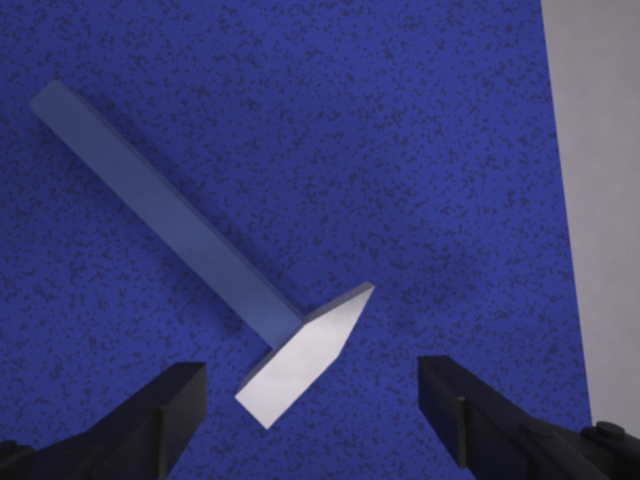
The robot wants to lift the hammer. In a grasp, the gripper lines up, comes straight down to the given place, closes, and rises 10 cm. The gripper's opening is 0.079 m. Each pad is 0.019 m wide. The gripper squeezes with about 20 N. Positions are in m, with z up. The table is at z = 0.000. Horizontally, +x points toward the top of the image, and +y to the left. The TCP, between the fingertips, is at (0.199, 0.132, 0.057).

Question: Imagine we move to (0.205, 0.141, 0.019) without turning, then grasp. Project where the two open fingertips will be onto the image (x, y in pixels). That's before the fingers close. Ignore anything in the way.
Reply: (214, 340) and (373, 336)

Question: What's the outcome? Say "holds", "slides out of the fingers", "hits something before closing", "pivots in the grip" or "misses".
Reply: holds

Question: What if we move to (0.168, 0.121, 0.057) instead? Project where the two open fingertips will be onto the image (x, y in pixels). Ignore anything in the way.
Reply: (238, 472) and (449, 465)

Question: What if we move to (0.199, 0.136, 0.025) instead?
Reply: (222, 357) and (387, 353)
